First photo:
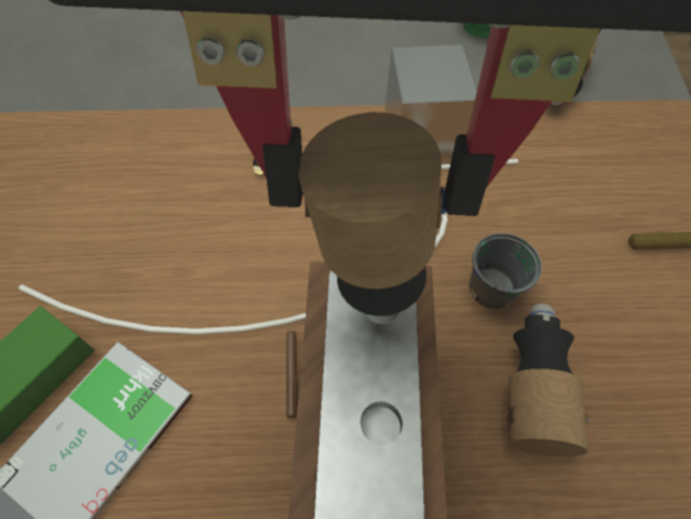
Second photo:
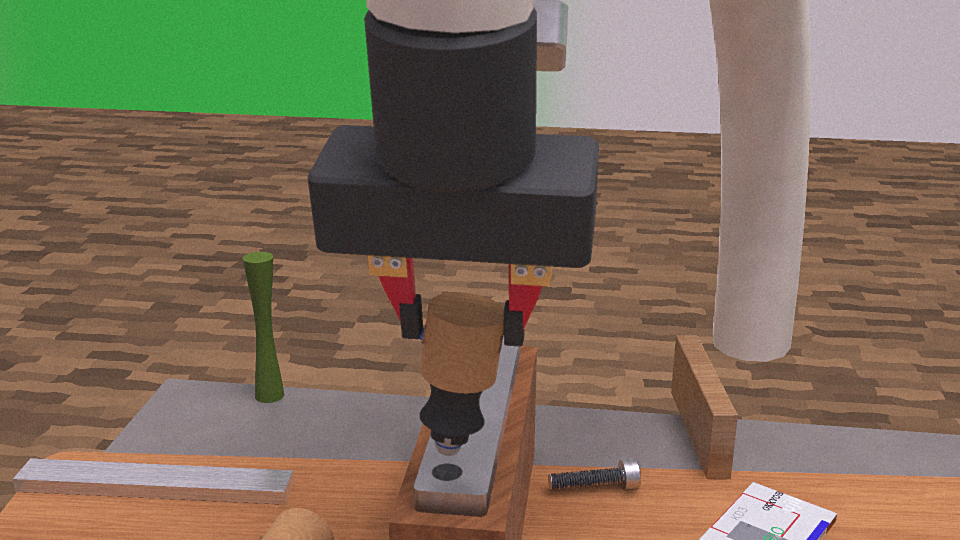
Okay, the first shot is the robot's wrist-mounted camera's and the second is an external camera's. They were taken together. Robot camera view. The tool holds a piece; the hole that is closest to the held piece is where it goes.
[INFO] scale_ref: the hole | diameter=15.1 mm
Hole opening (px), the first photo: (381, 306)
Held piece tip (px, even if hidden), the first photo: (383, 297)
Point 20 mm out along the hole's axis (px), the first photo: (385, 283)
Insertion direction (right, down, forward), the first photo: [-0.01, 0.51, 0.86]
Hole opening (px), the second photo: (447, 472)
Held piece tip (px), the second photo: (447, 449)
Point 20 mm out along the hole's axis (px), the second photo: (446, 436)
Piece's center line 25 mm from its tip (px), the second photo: (453, 405)
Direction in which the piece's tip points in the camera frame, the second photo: [-0.13, 0.91, 0.40]
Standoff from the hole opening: 11.5 mm
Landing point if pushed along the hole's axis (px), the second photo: (447, 470)
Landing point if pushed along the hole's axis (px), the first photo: (381, 310)
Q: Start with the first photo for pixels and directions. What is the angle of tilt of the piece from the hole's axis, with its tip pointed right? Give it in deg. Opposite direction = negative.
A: 7
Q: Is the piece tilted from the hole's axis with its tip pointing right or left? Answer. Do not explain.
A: Right
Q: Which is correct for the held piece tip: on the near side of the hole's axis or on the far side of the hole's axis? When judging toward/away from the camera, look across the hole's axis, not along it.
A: Near side
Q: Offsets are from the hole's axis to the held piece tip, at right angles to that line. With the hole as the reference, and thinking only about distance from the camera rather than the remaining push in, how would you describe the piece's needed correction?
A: Further from the camera
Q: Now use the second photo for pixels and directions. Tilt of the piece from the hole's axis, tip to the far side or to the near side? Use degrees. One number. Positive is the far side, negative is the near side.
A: 1
